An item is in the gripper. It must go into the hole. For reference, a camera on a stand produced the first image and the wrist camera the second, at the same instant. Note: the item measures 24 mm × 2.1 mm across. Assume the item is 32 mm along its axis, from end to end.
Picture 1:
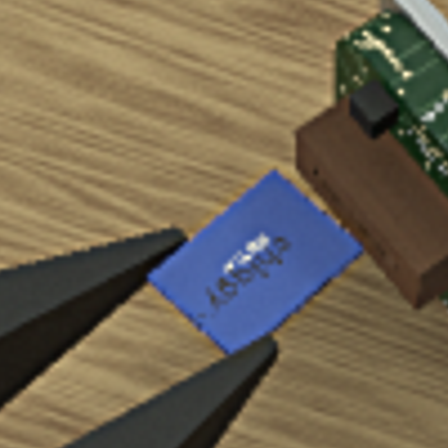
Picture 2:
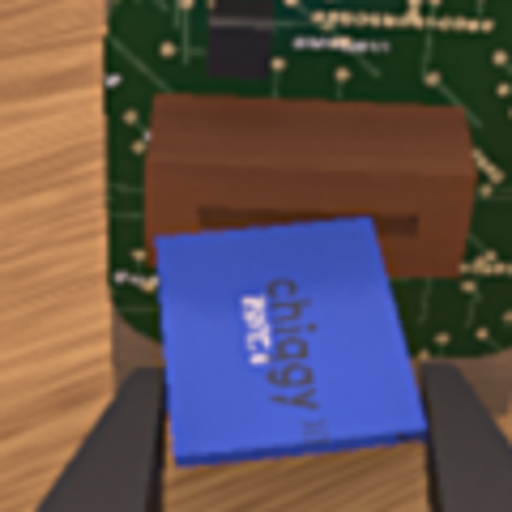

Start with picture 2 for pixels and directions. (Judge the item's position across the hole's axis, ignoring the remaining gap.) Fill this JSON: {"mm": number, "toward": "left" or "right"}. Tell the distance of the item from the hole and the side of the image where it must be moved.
{"mm": 5, "toward": "right"}

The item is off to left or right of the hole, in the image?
Left

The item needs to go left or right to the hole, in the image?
Right

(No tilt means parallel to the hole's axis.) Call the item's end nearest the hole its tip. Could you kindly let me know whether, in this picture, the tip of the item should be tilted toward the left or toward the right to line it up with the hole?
The tip should be tilted toward the right.

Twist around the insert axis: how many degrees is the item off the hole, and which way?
5°, counterclockwise

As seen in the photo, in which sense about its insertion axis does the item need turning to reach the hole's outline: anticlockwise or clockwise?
clockwise

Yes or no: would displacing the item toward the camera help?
No
